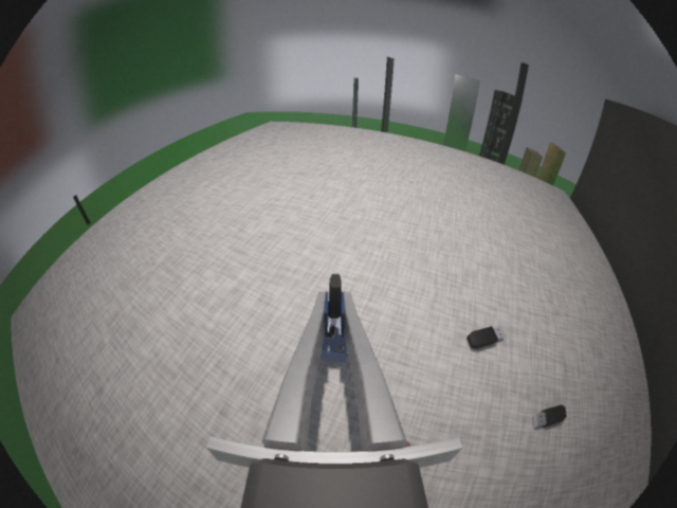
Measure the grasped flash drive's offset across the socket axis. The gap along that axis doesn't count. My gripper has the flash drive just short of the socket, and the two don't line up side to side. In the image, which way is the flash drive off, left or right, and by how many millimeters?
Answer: Right, 2 mm
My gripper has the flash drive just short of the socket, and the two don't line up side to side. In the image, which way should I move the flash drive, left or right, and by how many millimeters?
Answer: Left, 2 mm
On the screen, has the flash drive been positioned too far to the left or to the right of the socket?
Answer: It has been positioned too far to the right.
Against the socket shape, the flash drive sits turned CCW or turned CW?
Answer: CCW
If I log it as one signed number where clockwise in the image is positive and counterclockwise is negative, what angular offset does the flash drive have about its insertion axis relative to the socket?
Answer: -9°
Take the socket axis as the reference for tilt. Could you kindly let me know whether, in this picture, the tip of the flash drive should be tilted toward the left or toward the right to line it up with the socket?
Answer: The tip should be tilted toward the right.
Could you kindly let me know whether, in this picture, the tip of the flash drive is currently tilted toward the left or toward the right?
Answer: The tip is tilted toward the left.
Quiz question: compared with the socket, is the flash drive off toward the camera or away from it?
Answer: Away from it
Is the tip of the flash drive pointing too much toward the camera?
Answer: Yes
